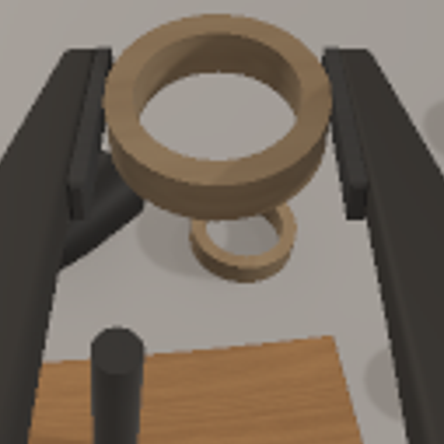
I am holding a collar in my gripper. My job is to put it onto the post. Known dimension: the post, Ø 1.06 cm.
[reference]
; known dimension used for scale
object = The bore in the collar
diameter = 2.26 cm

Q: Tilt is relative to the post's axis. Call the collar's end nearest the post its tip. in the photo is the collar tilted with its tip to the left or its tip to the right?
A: right
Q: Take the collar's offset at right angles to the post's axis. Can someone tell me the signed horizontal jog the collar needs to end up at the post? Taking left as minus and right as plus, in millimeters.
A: -12.9 mm
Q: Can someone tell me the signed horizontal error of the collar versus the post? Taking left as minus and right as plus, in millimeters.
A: +12.9 mm
